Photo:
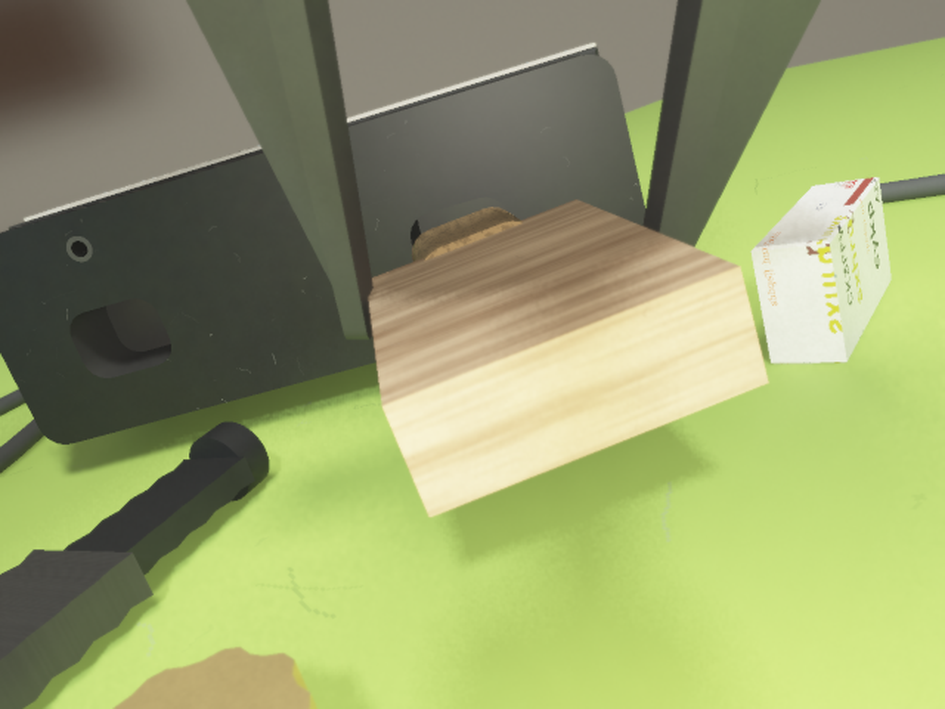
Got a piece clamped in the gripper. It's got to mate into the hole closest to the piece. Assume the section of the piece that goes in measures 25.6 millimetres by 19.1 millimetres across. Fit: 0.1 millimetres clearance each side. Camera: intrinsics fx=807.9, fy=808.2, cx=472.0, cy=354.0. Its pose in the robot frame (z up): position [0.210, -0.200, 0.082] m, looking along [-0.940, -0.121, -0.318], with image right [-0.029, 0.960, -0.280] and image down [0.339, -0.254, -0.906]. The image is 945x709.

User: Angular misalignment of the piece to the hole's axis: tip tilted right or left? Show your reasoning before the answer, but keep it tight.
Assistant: Tip at (469, 257)
50 mm back along its center line: (511, 308)
If it were straight, that would be at (460, 321)
The difference has a component of 51.1 px right
At about 5.71 px/mm, that's 51.1 / 5.71 = 8.9 mm
Its back end leans asin(8.9 / 50) = 10° that way, so its tip points left
=> Left
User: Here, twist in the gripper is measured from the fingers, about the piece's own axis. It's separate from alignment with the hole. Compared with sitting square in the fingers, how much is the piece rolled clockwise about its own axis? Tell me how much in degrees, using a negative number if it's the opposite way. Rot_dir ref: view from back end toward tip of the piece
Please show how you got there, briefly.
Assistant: Across its tip, its midline runs from (420, 275) to (517, 238)
Square in the fingers, that would run from (417, 259) to (520, 254)
So it's rolled about 19° counterclockwise
=> -19
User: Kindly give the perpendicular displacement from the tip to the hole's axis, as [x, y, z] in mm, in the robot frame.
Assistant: [0.0, -2.2, 0.0]
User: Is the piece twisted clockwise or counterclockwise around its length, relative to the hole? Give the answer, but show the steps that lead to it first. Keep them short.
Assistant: Across its tip, its midline runs from (420, 275) to (517, 238)
Matched to the hole, that would run from (419, 273) to (518, 241)
So it's rolled about 3° counterclockwise
=> Counterclockwise
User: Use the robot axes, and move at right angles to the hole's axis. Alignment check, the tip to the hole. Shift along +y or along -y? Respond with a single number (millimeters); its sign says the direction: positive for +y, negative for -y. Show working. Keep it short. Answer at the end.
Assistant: Move right ≈ -2.1 mm, along [0.00, 0.96, -0.28]
Move down in the image ≈ 0.6 mm, along [0.00, -0.28, -0.96]
y: -2.1 × 0.96 + 0.6 × -0.28 = -2.2 mm
=> -2.2
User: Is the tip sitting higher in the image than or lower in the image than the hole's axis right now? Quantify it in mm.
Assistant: Higher, 0.6 mm
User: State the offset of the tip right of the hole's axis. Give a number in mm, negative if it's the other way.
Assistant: 2.1
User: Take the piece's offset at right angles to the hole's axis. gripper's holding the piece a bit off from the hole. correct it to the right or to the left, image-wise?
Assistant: to the left
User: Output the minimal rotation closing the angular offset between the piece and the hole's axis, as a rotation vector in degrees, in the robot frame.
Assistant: [0, 0, -11]
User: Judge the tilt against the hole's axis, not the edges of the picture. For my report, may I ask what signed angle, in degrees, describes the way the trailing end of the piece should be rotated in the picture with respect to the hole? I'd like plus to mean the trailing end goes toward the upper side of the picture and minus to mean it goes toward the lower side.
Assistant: -3°
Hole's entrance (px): (463, 242)
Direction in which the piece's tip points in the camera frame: [-0.15, -0.29, 0.94]
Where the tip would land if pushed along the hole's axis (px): (471, 239)
